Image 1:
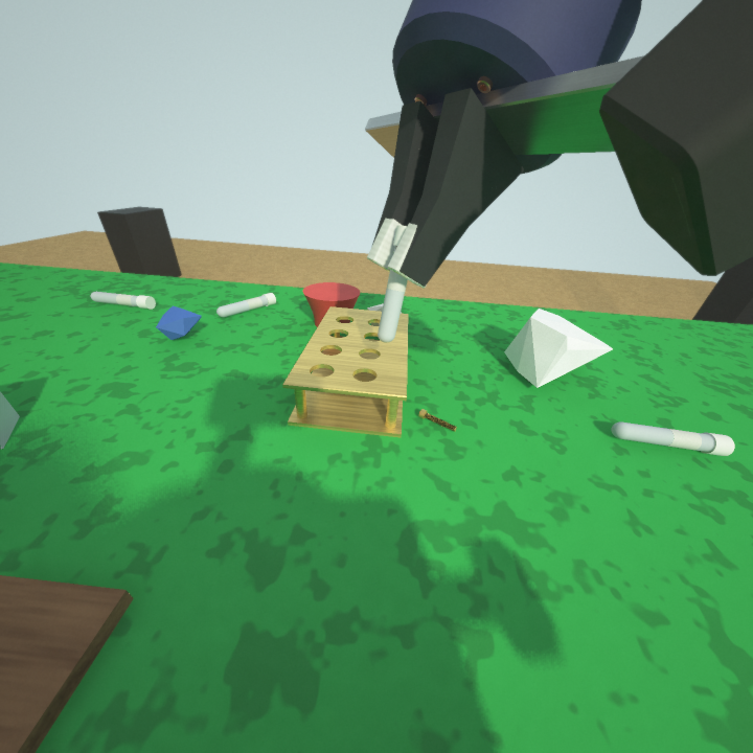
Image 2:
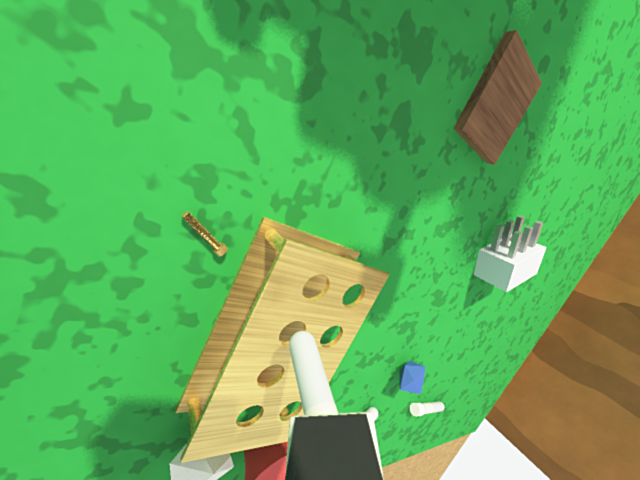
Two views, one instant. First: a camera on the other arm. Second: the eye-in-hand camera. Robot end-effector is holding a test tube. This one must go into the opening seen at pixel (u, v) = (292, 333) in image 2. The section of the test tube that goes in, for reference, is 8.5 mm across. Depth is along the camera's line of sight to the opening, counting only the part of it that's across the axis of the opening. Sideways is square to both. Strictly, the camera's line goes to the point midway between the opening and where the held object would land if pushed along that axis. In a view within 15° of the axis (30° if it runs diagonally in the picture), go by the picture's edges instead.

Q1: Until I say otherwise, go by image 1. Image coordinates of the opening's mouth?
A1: (369, 353)

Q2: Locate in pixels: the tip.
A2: (384, 342)

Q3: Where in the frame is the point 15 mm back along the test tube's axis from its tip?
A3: (391, 311)

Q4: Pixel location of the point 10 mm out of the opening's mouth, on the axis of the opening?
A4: (370, 336)

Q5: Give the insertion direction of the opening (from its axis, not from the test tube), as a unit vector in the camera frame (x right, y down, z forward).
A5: [-0.06, 0.83, 0.56]

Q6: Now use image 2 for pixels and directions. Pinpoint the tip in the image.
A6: (299, 334)

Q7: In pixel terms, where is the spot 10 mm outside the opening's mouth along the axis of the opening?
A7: (304, 351)

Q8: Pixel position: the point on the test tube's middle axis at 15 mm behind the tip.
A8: (310, 376)

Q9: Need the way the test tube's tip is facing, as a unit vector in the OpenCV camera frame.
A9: [-0.28, -0.57, 0.77]

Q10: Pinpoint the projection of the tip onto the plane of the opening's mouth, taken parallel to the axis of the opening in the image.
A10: (285, 313)

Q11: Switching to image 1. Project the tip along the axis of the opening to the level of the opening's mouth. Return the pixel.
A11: (383, 363)

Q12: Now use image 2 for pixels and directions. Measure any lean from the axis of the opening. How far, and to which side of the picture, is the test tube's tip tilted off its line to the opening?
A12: 15.1° to the right

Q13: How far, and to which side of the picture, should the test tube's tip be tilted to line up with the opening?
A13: 15.1° to the left

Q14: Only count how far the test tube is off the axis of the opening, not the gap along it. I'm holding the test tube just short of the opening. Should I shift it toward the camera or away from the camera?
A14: I should shift it away from the camera.

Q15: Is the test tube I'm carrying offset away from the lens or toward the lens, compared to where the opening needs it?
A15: It's offset toward the lens.

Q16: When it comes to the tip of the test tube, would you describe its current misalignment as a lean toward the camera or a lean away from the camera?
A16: Toward

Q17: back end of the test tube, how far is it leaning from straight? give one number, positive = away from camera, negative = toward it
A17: +3.9°

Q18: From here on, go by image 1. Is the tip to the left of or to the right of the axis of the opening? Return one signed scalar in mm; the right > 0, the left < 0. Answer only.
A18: +7.2

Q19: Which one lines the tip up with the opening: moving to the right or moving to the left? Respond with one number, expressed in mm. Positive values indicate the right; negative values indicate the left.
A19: -7.2
